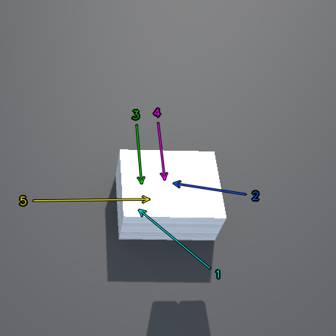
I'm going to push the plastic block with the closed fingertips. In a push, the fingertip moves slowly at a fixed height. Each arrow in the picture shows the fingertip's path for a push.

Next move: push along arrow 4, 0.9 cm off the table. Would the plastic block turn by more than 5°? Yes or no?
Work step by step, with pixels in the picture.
The push goes from (158, 122) to (164, 179).
In the picture, it goes mostly down.
The center of mass is at (166, 194).
The push's line passes through the center of mass.
Pushing down, through the center of mass, slides it with almost no turn.
Answer: No
